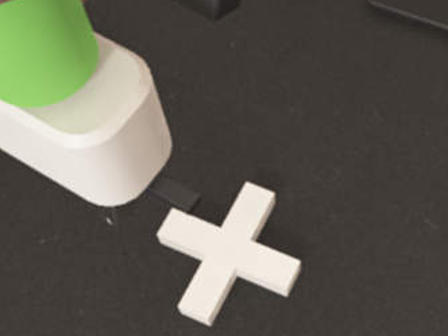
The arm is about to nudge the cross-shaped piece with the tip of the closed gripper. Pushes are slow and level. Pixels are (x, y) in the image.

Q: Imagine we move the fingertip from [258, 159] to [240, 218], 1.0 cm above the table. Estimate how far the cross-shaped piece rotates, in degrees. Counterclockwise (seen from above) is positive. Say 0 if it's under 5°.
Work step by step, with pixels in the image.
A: In the image, it goes mostly down.
The center of mass is at [229, 251].
The push's line passes through the center of mass.
Pushing down, through the center of mass, slides it with almost no turn.
Answer: 0
